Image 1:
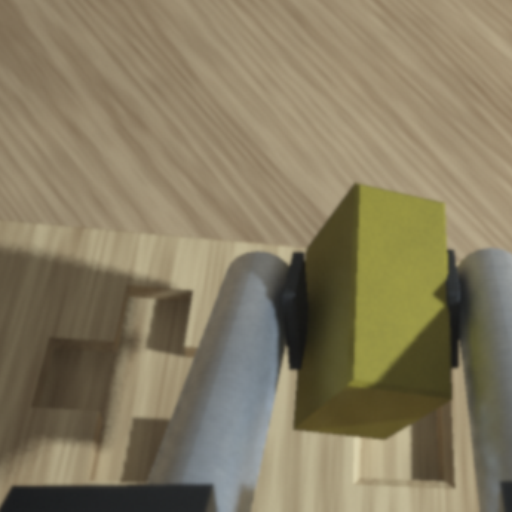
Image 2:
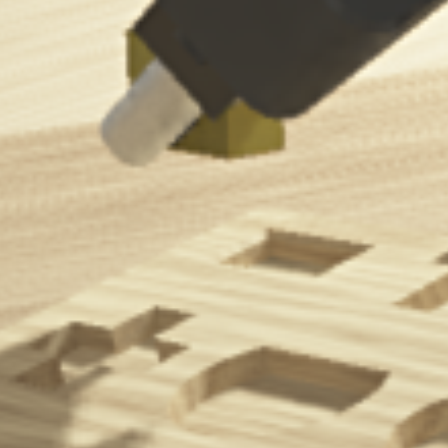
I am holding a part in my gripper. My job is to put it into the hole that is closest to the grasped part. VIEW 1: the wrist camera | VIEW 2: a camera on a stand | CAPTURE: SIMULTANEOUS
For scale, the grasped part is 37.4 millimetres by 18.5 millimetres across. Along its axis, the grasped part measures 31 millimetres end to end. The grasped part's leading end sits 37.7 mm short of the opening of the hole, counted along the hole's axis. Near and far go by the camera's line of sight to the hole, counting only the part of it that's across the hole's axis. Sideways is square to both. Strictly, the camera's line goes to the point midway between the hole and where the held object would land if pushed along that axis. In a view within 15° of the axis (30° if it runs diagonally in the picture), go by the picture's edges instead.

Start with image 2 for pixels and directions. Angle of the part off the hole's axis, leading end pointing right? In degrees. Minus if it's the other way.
-10
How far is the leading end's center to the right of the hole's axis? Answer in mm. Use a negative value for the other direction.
-14.7
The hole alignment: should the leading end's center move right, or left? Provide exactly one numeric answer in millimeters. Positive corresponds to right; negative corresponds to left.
14.7
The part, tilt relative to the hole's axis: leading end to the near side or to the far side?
Near side
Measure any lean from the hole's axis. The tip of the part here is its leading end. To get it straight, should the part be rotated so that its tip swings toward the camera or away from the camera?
Away from the camera
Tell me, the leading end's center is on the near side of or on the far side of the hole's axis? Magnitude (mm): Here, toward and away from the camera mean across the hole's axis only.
Near side, 14.8 mm
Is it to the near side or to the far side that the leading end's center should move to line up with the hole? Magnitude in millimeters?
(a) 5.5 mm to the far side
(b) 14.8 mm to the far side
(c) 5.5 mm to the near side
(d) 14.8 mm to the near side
b
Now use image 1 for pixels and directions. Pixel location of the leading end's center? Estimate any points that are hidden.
(342, 341)
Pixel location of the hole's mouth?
(403, 393)
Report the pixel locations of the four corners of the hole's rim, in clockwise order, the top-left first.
(365, 316), (440, 322), (446, 479), (361, 475)
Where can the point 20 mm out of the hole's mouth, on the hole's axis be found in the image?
(422, 366)
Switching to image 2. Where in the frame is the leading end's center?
(207, 148)
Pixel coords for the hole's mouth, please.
(288, 252)
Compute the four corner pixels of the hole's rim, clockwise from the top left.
(211, 258), (266, 231), (366, 247), (312, 275)
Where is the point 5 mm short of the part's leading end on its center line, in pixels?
(206, 129)
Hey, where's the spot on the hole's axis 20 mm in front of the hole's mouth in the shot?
(274, 184)
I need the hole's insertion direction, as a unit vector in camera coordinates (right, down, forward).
[0.12, 0.93, 0.35]
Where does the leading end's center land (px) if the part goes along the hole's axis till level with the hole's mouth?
(237, 283)
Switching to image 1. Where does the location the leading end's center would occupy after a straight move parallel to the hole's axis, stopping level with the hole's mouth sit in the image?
(320, 397)
